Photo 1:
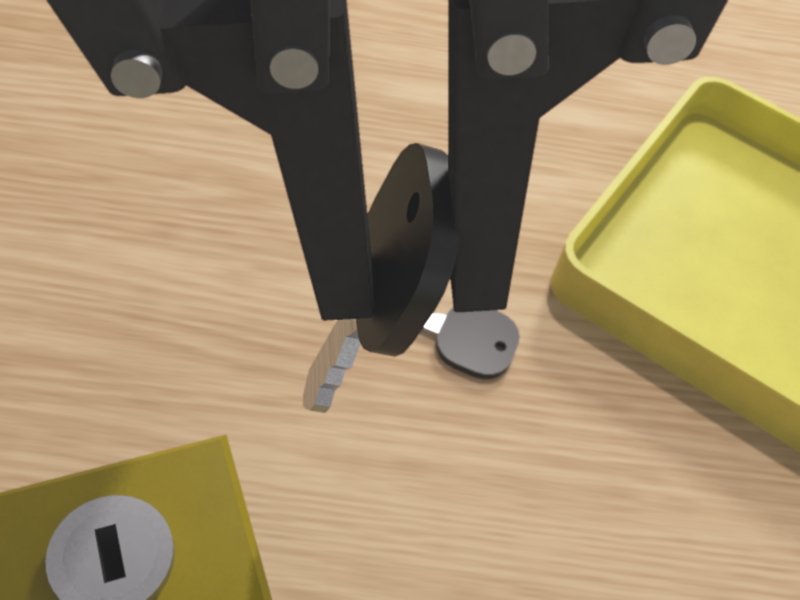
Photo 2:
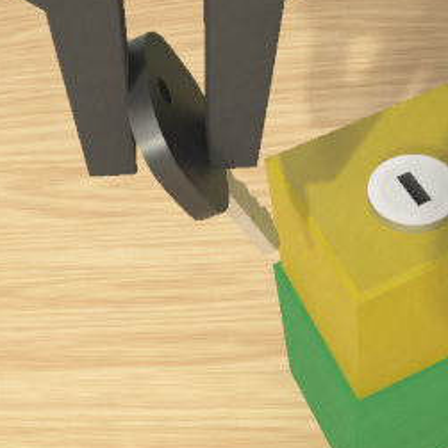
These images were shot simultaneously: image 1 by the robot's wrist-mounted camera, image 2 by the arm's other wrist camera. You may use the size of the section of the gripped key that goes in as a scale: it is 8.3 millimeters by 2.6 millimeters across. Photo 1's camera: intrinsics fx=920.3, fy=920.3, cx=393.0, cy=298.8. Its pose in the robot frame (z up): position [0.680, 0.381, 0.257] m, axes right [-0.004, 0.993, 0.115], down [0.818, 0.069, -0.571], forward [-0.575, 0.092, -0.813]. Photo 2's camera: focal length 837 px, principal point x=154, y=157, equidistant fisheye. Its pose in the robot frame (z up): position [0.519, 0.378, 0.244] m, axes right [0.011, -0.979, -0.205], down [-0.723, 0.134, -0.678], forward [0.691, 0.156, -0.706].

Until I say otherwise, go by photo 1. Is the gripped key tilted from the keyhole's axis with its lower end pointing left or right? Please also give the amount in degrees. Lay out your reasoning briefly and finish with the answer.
Lower end at x=310, y=402
30 mm back along its center line: x=382, y=283
If it were straight, that would be at x=320, y=294
The difference has a component of 65.5 px right
At about 7.31 px/mm, that's 65.5 / 7.31 = 9.0 mm
Its back end leans asin(9.0 / 30) = 17° that way, so its lower end points left
Answer: 17° left
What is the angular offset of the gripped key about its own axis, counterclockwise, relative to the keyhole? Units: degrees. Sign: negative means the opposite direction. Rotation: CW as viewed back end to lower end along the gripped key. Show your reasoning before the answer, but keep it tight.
Across its lower end, its midline runs from x=303, y=401 to x=318, y=403
Matched to the keyhole, that would run from x=303, y=403 to x=318, y=401
So it's rolled about 17° clockwise
Answer: -17
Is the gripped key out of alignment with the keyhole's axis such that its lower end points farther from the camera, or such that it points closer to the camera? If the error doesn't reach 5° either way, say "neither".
neither
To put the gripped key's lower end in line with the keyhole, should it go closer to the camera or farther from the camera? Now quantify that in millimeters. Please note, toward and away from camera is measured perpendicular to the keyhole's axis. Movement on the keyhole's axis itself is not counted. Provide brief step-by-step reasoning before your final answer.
Photo 1: lower end at x=310, y=402, keyhole at x=110, y=553
Photo 2: lower end at x=272, y=240, keyhole at x=413, y=188
Let g be the gap along the axis, d the offset away from photo 1's camera, and s the offset to the right in photo 1
s ≈ 33.4 mm
In photo 1 it looks 8.7 mm out along the axis: 0.37 g + 0.89 d - 0.27 s = 8.7
In photo 2 it looks -10.2 mm out along the axis: 0.65 g - 0.69 d - 0.32 s = -10.2
Solving: g = 15.2 mm, d = 13.6 mm
Answer: 13.6 mm closer
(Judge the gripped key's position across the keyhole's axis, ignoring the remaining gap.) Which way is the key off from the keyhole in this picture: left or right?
right
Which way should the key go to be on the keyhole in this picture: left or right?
left
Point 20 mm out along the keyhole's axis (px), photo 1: x=90, y=503
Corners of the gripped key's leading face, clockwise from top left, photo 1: x=303, y=394, x=318, y=397, x=318, y=410, x=303, y=407
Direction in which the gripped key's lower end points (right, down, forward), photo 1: [-0.39, 0.62, 0.68]
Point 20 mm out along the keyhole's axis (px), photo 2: x=415, y=119
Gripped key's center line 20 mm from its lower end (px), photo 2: x=226, y=184
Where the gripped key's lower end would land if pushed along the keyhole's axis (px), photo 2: x=280, y=289
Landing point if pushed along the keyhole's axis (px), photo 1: x=307, y=445
